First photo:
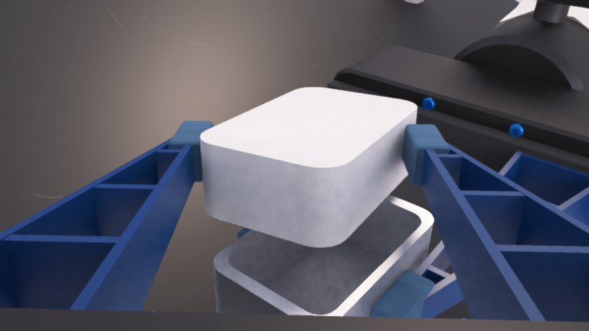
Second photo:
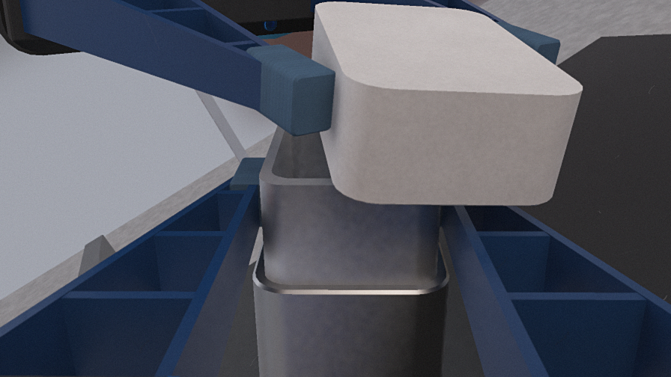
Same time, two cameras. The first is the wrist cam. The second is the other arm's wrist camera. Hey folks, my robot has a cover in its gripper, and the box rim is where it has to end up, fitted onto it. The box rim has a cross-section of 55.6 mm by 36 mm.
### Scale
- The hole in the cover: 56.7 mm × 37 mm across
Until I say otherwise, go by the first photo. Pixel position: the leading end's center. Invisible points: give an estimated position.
[315, 186]
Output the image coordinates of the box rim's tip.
[329, 237]
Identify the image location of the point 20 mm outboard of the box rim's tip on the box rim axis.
[334, 172]
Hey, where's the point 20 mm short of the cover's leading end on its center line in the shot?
[317, 119]
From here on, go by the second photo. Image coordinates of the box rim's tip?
[350, 139]
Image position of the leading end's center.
[414, 134]
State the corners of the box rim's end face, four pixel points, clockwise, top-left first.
[283, 108], [417, 107], [446, 184], [255, 185]
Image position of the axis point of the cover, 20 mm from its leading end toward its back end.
[428, 39]
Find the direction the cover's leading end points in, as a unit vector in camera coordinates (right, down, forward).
[-0.08, 0.88, 0.47]
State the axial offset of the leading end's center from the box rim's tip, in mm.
4.7 mm
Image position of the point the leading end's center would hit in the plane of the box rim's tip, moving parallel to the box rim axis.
[413, 155]
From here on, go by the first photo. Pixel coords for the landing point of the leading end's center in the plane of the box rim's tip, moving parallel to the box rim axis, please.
[315, 200]
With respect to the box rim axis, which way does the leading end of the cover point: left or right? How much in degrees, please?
right, 1 deg
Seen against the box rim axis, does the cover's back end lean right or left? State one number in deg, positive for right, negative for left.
-1
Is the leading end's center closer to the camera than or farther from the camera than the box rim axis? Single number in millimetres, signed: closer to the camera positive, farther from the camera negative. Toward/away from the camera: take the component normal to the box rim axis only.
-16.9
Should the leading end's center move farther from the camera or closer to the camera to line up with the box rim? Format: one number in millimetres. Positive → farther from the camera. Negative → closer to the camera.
-16.9
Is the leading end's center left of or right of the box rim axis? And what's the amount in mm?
left, 4.6 mm
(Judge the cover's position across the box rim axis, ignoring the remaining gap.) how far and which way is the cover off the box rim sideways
4.6 mm left
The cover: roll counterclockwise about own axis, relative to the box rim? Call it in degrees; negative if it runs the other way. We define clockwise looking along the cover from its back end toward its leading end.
9
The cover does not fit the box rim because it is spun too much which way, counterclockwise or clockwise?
counterclockwise
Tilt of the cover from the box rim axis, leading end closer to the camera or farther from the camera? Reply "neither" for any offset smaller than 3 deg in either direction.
closer
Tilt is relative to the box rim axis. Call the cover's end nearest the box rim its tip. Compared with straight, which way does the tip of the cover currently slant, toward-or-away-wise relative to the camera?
Toward the camera
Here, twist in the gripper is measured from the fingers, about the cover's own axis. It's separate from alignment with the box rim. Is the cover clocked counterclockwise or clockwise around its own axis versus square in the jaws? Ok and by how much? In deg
clockwise, 28 deg
